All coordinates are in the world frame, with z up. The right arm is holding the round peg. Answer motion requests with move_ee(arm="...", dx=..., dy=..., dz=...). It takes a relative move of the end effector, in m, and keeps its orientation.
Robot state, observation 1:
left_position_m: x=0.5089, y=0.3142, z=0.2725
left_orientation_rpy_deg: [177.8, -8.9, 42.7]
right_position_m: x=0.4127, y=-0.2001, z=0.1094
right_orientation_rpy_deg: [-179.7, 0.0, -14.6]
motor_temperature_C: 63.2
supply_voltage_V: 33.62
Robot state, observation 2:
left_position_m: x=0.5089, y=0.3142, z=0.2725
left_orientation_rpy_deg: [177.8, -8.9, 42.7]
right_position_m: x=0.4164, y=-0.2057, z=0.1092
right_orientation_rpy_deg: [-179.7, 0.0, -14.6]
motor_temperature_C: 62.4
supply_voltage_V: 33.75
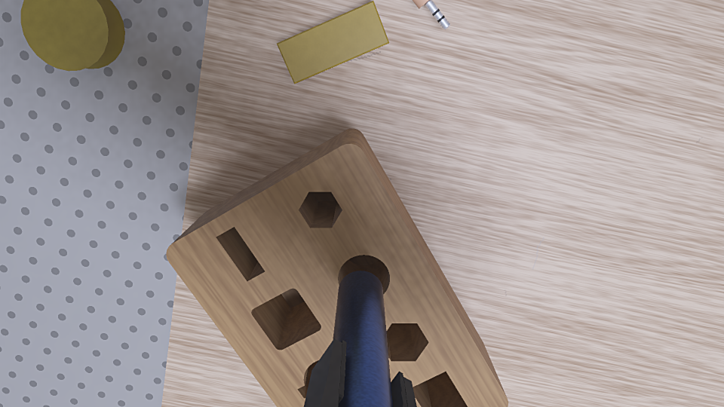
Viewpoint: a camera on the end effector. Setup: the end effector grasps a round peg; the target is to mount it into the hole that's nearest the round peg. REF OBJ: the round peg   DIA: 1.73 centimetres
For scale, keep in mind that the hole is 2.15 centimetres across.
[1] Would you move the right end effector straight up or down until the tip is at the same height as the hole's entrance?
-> move_ee(arm="right", dx=0.0000, dy=0.0000, dz=-0.0130)

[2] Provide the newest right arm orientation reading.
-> [-179.7, 0.0, -14.6]

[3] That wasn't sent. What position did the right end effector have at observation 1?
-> x=0.4127, y=-0.2001, z=0.1094
